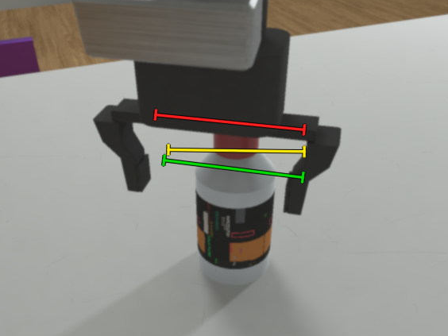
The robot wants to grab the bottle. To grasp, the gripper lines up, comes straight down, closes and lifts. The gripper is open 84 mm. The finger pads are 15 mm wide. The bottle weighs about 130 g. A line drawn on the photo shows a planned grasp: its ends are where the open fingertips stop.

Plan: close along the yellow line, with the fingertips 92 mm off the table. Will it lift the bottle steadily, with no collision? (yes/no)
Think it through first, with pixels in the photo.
Open fingertips: (168, 149) and (304, 151)
Way in: clear.
The fingers overlap it by 18 mm from their tips.
Width at the pads: 27 mm
Once gripped, the pads press on it head-on.
Weight: about 130 g
Center of mass: (234, 208), 0 mm horizontally from the middle of where it's gripped
The pads can hold that.
Answer: yes
